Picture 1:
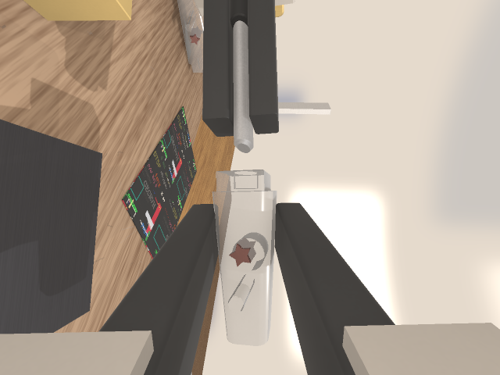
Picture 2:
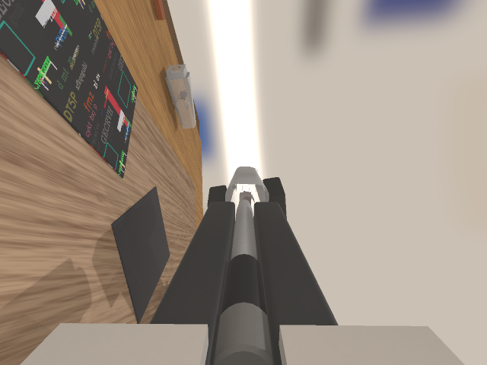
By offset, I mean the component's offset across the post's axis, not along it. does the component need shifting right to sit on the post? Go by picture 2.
no

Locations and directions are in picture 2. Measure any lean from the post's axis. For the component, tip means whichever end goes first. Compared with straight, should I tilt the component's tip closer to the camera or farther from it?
Closer to the camera.

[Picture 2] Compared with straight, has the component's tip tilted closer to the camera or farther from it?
Farther from the camera.

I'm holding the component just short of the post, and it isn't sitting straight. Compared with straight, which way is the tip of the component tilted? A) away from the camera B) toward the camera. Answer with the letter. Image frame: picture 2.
A

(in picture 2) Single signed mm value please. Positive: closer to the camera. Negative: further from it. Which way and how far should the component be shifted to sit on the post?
2.8
